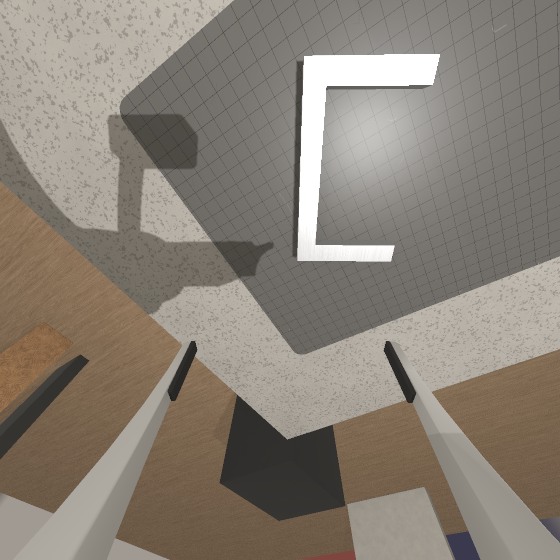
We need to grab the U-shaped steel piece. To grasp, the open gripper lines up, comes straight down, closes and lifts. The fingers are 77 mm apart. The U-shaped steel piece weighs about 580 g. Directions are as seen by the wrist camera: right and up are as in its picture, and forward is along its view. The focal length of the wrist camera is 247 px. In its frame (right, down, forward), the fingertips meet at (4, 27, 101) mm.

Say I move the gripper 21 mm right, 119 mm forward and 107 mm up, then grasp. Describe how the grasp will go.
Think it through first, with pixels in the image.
Open fingertips: (264, 191) and (351, 189)
Their height above the table: 6 mm
Way in: clear.
The fingers overlap it by 8 mm from their tips.
Width at the pads: 16 mm
Once gripped, the pads press on it head-on.
Weight: about 580 g
Center of mass: (335, 175), 26 mm horizontally from the middle of where it's gripped
The pads can hold that.
Answer: It's held firmly, and lifts cleanly.

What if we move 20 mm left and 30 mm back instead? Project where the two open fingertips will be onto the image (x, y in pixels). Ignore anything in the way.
(93, 372) and (358, 373)

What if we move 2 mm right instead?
(202, 345) and (389, 345)
